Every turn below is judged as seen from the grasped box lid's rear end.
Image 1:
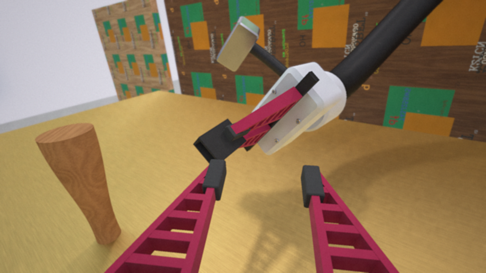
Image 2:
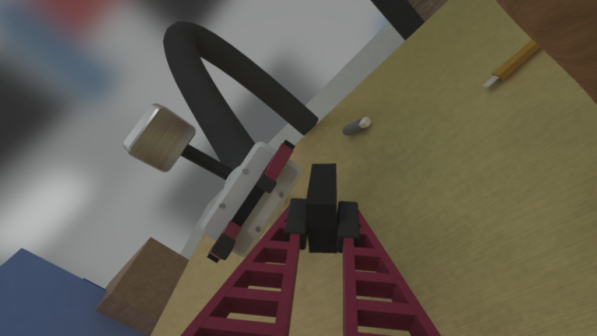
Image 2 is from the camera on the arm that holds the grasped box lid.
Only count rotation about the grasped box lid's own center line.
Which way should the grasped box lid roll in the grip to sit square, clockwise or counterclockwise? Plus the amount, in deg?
4 deg clockwise
